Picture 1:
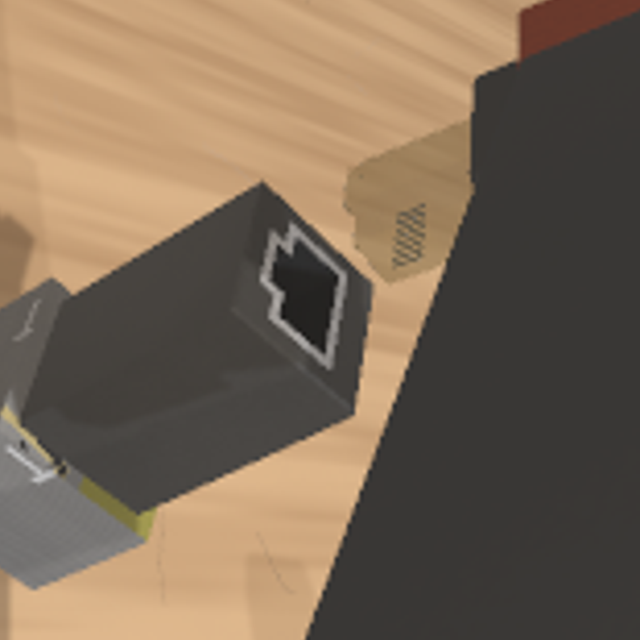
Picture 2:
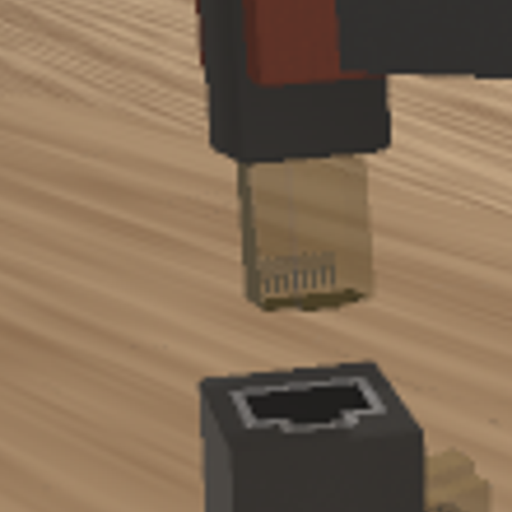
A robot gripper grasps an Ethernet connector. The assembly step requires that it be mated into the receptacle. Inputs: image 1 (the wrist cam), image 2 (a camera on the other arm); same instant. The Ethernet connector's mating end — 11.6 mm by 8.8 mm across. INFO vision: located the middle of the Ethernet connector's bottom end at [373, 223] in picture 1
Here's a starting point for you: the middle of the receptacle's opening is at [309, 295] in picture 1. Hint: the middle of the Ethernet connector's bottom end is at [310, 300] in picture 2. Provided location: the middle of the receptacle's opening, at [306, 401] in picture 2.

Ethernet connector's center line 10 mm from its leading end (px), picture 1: [459, 190]
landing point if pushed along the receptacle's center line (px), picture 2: [315, 416]
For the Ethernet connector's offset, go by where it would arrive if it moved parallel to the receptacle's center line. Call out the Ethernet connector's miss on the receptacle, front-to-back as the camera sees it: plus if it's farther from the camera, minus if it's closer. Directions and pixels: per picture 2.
-4 mm
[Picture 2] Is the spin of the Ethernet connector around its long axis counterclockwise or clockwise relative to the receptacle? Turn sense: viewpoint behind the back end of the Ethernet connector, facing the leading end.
counterclockwise
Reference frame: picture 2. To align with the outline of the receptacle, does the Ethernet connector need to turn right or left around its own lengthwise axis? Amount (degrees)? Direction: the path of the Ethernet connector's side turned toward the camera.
left, 4.6°
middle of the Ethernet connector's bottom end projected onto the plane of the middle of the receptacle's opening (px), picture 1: [284, 272]
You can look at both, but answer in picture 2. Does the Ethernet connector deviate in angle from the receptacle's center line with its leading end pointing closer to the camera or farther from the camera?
closer
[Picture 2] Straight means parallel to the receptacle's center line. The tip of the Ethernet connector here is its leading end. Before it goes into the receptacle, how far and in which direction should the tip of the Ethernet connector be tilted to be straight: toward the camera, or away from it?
8.5° away from the camera
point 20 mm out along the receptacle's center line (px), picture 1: [457, 215]
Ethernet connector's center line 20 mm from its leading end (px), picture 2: [296, 101]
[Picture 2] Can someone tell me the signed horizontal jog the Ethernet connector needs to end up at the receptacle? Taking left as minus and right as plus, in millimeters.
-1 mm
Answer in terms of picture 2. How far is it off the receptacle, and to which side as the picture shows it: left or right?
1 mm to the right
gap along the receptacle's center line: 12 mm
